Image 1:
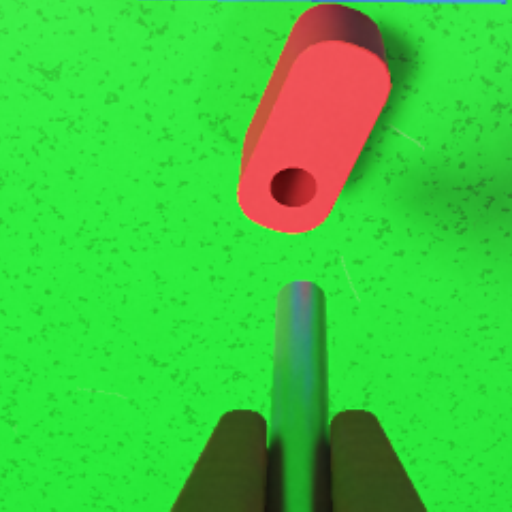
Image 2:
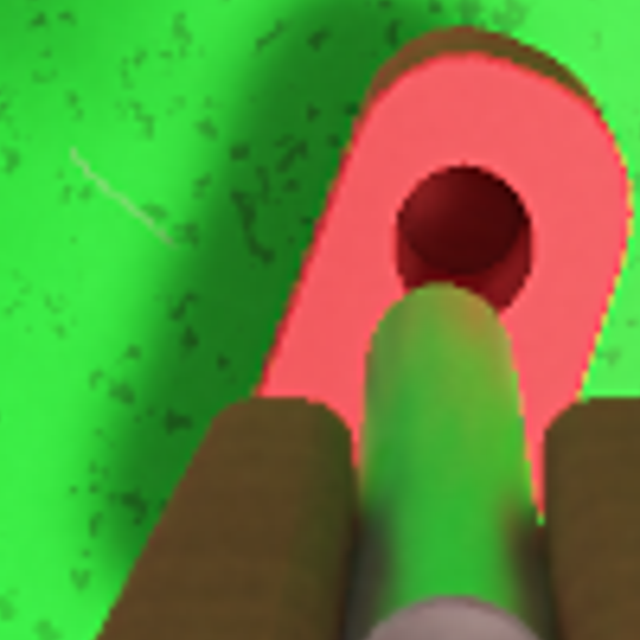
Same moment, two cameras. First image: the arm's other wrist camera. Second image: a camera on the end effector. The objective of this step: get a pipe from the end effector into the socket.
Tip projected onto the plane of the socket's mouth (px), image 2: [439, 257]
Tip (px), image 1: [301, 300]
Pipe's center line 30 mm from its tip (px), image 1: [299, 448]
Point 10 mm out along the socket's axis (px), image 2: [465, 270]
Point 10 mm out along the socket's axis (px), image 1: [292, 216]
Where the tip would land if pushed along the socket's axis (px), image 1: [301, 184]
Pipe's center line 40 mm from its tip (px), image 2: [447, 608]
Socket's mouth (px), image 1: [293, 187]
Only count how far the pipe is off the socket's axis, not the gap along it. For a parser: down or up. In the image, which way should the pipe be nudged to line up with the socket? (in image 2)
up
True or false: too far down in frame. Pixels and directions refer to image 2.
True
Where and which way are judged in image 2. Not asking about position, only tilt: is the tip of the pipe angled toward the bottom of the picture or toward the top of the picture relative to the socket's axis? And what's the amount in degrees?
Up, 2°
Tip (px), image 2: [439, 369]
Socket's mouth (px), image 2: [463, 244]
